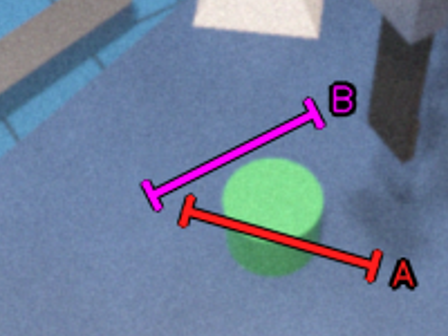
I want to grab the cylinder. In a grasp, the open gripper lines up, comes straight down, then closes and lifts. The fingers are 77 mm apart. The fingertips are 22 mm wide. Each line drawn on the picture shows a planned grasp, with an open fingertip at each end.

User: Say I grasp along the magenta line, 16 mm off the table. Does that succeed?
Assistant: No
